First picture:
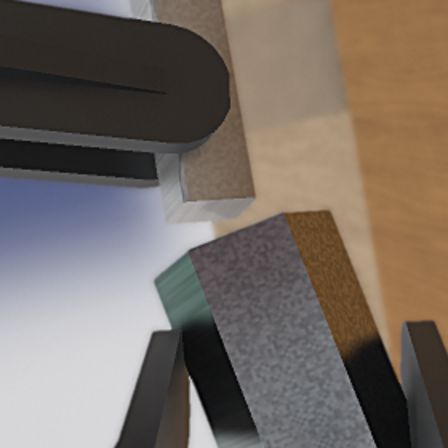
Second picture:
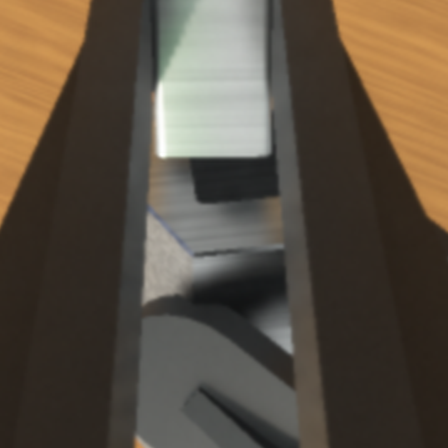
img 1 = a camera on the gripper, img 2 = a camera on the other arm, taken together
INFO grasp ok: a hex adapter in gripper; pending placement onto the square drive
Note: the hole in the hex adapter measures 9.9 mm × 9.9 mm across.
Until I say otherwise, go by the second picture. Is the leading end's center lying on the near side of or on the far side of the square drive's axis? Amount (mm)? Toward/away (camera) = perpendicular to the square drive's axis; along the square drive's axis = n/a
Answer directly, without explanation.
2.2 mm to the far side
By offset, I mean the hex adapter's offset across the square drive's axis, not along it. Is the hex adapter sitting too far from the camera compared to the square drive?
Yes
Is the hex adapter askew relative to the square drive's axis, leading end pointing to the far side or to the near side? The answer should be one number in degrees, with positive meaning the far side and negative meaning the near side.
-12
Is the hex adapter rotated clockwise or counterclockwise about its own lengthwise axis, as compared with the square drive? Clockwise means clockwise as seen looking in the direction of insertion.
Clockwise
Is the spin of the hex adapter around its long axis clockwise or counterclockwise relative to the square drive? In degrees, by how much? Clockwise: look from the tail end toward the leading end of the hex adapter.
6° clockwise
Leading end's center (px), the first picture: (240, 243)
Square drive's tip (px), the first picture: (210, 211)
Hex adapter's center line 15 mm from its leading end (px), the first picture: (285, 357)
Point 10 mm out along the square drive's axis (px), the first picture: (223, 288)
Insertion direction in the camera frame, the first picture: [-0.17, -0.98, 0.13]
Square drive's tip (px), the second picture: (213, 122)
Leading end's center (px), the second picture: (246, 155)
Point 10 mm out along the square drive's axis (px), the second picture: (214, 215)
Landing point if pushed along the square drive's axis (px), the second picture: (246, 106)
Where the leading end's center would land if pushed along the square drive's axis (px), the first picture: (233, 203)
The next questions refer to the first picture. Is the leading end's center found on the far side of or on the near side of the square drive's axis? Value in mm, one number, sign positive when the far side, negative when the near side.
-1.9
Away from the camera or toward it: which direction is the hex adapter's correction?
Away from the camera.
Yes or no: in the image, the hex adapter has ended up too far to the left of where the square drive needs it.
No
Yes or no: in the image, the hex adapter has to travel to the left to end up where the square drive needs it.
Yes
